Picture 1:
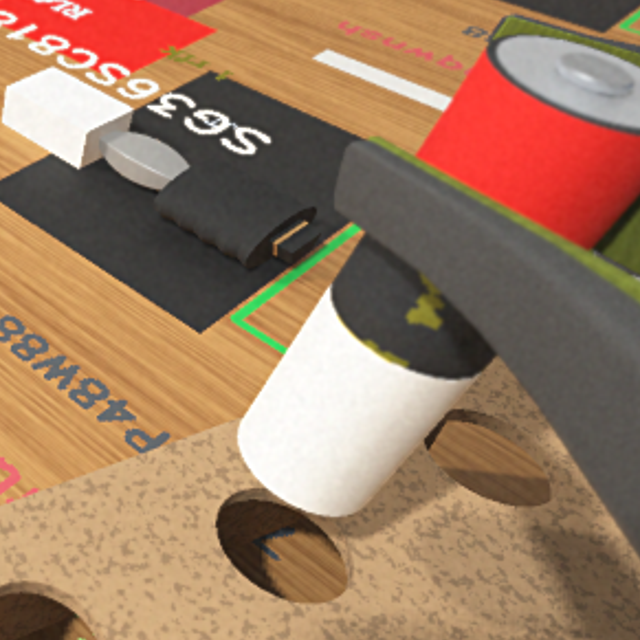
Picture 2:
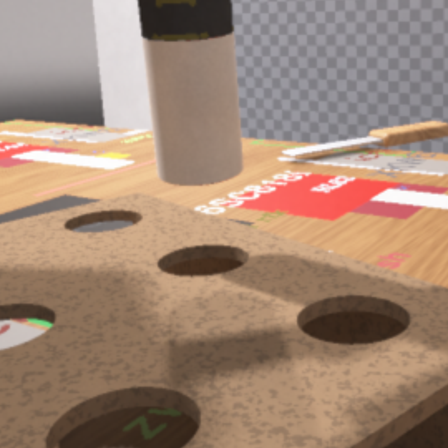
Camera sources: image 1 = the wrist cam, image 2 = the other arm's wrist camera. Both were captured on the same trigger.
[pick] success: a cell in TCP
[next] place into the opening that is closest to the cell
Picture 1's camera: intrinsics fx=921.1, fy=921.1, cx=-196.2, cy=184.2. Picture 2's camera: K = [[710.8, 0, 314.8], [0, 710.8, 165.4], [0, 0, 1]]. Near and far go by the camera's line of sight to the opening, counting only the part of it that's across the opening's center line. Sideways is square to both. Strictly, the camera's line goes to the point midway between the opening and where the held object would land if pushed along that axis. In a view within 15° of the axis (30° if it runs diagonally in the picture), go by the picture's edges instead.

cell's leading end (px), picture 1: [302, 459]
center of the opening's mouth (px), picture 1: [283, 542]
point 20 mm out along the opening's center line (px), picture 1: [325, 462]
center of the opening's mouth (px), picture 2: [203, 259]
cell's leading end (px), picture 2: [201, 171]
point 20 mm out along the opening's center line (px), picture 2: [197, 169]
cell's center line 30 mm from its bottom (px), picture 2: [187, 31]
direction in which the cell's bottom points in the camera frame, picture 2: [0.03, 0.94, 0.33]
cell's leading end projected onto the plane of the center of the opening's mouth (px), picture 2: [206, 255]
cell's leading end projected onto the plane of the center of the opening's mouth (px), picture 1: [264, 535]
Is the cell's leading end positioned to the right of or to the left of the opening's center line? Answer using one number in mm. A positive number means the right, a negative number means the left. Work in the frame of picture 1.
-2.6
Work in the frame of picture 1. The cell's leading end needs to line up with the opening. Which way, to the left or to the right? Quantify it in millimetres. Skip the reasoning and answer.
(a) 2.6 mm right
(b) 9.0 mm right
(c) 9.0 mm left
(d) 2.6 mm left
a
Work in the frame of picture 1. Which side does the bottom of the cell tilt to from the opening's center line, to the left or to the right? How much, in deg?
left, 6 degrees
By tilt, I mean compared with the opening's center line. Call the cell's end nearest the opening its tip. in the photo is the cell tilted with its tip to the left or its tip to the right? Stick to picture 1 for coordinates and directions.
left
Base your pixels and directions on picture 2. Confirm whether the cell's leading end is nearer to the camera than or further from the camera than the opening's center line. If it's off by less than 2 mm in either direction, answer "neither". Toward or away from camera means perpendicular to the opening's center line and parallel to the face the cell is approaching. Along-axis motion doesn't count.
further
